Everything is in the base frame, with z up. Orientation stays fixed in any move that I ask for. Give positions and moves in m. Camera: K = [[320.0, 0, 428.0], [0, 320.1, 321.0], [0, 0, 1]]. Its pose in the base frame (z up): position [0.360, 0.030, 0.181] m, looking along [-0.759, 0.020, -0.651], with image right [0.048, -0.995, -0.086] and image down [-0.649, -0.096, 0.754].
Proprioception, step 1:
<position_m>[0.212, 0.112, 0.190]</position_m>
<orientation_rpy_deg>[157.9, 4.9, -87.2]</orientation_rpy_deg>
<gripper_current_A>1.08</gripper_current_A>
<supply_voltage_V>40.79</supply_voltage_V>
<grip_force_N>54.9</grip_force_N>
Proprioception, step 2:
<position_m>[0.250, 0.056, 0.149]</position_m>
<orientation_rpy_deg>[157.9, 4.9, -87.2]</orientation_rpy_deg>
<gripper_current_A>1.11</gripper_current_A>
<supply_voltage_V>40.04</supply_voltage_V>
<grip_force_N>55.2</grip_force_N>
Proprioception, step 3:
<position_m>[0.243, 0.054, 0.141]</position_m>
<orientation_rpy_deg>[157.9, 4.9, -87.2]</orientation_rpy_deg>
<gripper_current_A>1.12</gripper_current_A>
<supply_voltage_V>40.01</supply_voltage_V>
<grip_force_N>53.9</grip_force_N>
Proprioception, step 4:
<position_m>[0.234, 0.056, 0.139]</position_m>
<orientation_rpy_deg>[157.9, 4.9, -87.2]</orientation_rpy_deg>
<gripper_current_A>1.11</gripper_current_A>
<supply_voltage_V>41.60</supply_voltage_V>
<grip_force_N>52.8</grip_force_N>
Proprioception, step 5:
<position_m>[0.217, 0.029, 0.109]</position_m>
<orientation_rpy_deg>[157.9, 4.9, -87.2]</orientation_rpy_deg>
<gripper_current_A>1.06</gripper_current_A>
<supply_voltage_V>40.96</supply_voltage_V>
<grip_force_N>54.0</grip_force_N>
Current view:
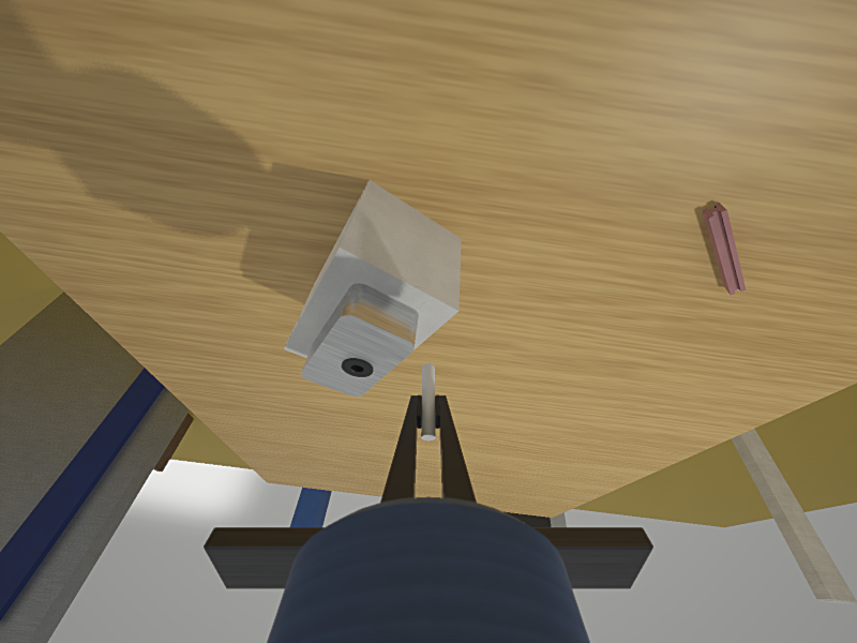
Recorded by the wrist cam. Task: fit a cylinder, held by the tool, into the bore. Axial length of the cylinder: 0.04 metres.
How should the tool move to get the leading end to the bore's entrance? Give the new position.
[0.202, 0.069, 0.107]
